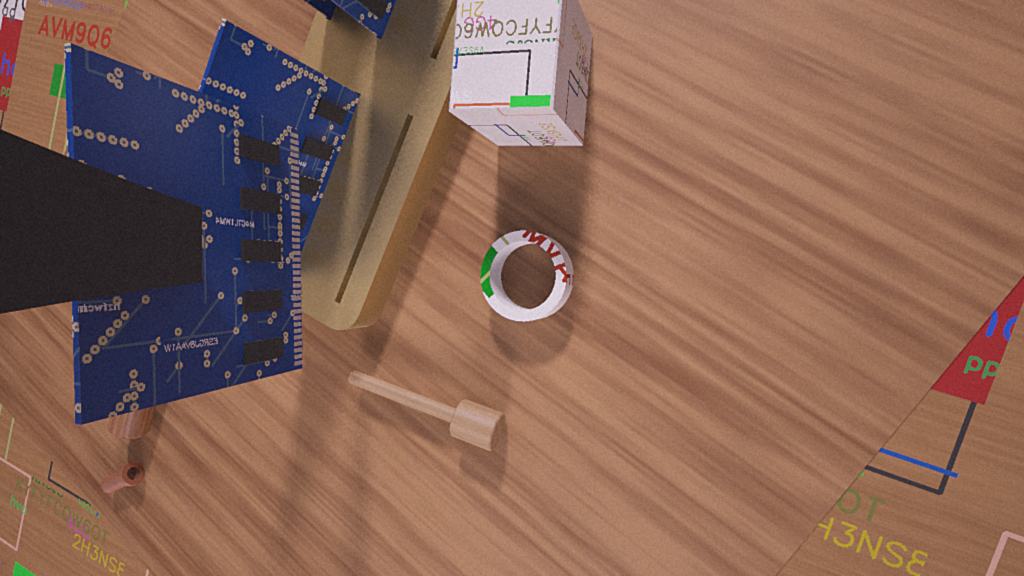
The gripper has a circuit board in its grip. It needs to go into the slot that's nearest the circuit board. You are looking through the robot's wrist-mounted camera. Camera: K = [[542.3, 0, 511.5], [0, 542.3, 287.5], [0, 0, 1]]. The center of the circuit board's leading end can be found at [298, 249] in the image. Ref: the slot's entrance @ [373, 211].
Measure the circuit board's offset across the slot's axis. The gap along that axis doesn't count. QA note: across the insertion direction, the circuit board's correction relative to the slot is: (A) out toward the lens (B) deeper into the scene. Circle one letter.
A

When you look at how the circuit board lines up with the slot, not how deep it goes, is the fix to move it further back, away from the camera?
No

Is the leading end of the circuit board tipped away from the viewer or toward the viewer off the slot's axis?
away

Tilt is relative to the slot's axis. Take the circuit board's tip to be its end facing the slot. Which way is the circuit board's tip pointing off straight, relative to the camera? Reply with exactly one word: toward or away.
away

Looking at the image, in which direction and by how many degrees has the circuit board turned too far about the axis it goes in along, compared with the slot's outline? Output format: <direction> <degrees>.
counterclockwise 25

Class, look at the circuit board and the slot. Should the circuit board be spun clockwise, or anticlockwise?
clockwise

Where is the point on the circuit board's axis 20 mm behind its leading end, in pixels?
[250, 246]

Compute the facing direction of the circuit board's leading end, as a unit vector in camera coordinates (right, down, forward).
[0.29, -0.03, 0.96]

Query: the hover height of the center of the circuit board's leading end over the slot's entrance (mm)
34.9 mm

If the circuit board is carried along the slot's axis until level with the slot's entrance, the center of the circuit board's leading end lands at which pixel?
[363, 255]

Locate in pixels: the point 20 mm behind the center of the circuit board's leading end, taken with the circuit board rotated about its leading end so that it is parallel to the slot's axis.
[248, 245]
